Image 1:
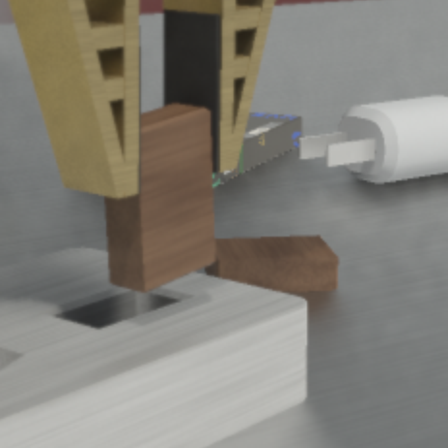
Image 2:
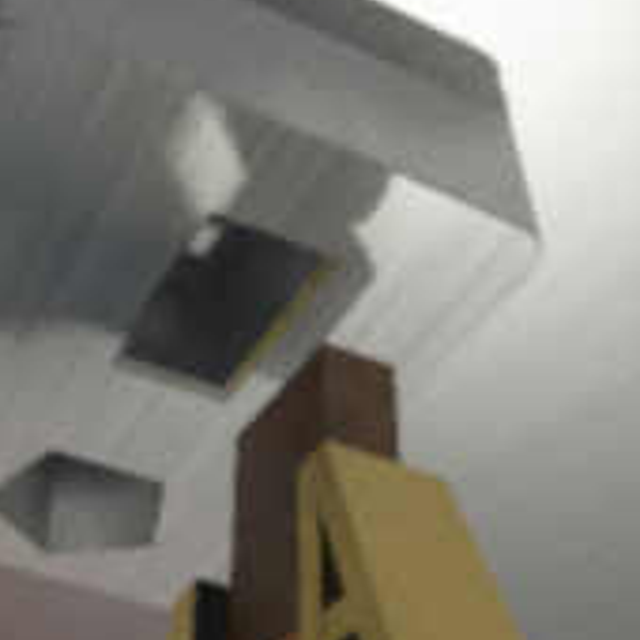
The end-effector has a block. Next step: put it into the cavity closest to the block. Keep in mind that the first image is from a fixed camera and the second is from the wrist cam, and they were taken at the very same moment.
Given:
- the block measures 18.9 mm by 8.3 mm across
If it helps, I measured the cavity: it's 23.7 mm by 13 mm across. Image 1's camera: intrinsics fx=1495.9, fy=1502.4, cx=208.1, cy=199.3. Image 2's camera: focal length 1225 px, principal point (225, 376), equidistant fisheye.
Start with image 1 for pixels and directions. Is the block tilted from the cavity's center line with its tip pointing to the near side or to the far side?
far side
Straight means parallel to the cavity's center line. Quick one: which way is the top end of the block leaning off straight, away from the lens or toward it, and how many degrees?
Toward the lens, 3.5°
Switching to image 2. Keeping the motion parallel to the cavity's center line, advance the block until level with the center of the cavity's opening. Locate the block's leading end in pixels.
(309, 344)
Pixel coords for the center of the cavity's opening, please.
(218, 314)
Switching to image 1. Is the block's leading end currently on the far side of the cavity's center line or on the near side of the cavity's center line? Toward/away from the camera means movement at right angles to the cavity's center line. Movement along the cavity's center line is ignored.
near side
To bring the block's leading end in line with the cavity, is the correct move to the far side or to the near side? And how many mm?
7.1 mm to the far side
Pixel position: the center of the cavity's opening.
(117, 304)
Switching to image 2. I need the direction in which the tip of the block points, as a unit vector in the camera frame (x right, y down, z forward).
[0.03, -0.80, 0.59]
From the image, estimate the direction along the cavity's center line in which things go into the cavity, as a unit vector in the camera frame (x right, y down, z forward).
[0.01, -0.76, 0.65]
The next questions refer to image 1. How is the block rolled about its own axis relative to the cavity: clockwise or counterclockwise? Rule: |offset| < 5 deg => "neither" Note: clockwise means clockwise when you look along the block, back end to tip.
neither
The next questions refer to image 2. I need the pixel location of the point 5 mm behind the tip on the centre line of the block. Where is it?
(312, 437)
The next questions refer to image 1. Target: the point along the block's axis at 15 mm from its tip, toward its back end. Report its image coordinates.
(159, 192)
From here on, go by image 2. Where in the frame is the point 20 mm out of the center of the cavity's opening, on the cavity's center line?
(215, 468)
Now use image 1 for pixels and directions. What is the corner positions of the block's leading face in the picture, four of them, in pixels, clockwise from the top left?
(114, 285), (181, 257), (210, 264), (144, 293)
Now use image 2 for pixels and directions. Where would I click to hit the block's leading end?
(312, 397)
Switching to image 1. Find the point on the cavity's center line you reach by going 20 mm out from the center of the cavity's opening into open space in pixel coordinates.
(116, 196)
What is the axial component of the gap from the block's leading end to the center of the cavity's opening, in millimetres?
7.4
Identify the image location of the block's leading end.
(163, 274)
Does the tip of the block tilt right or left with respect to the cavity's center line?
right
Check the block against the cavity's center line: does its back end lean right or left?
left
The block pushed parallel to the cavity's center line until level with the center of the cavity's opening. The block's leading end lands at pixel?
(163, 315)
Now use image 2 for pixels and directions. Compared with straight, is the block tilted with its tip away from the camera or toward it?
It's tilted with its tip toward the camera.
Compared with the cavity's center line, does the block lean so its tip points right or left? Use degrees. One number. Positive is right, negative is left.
1.5
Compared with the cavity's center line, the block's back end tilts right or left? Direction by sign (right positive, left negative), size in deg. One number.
-1.5
